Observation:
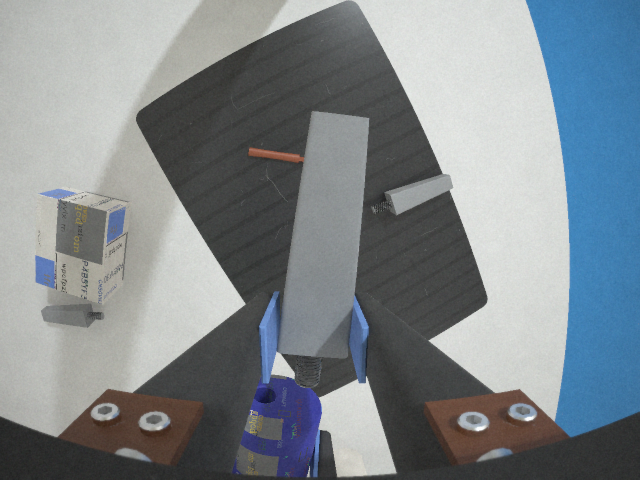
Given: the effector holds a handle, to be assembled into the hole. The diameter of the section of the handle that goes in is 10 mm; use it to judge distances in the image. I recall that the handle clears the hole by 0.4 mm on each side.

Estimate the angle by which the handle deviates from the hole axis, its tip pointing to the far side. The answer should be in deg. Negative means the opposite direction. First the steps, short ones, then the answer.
Tip at [306, 380]
50 mm back along its center line: [321, 262]
If it were straight, that would be at [326, 263]
The difference has a component of 0.0 px to the near side
At about 1.11 px/mm, that's 0.0 / 1.11 = 0.0 mm
Its tail end leans asin(0.0 / 50) = 0° that way
Answer: 0

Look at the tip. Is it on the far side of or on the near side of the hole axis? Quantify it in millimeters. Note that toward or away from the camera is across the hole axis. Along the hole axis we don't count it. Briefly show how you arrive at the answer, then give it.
Tip at [306, 380], hole at [264, 394]
Gap along the axis ≈ 24.4 mm
Pushed straight in, it lands at [299, 421]
Its miss has a component of 22.6 px to the near side
Scale that way ≈ 1.53 px/mm
Offset = 22.6 / 1.53 = 14.8 mm
Answer: near side, 14.8 mm

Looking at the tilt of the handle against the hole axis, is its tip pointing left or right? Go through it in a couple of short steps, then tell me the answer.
Tip at [306, 380]
50 mm back along its center line: [321, 262]
If it were straight, that would be at [326, 263]
The difference has a component of 5.5 px left
At about 3.04 px/mm, that's 5.5 / 3.04 = 1.8 mm
Its tail end leans asin(1.8 / 50) = 2° that way, so its tip points right
Answer: right

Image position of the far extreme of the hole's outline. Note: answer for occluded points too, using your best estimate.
[266, 386]

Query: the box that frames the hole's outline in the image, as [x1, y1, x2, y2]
[252, 386, 276, 402]

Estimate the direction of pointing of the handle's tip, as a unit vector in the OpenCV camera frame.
[-0.11, 0.95, 0.30]

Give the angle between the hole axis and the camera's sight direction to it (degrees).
47°

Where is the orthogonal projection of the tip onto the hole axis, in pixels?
[268, 353]
